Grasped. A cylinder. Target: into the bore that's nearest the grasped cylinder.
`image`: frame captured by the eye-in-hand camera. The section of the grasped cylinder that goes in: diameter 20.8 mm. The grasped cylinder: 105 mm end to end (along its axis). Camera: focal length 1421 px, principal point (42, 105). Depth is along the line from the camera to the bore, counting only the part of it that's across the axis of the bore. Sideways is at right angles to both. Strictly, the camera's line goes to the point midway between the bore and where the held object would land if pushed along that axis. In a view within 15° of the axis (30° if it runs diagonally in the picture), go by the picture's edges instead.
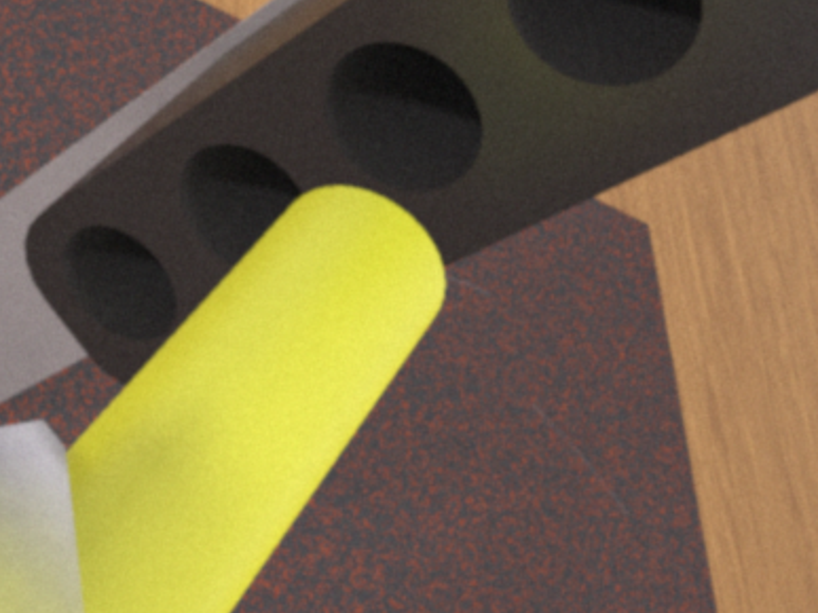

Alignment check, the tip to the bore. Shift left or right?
Left
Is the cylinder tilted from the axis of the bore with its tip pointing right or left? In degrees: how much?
0 degrees
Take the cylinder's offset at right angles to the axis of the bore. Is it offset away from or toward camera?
Away
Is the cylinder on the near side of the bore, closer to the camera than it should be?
No
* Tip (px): (359, 263)
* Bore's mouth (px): (400, 118)
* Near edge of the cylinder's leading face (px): (404, 211)
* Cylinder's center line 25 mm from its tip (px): (262, 385)
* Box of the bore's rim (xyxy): [323, 42, 482, 191]
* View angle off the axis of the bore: 36 degrees
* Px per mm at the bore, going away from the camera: 6.4
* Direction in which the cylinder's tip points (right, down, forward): [0.57, -0.44, 0.70]
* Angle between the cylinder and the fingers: 44 degrees
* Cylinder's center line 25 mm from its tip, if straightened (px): (262, 385)
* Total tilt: 0 degrees
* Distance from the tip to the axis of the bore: 8.7 mm
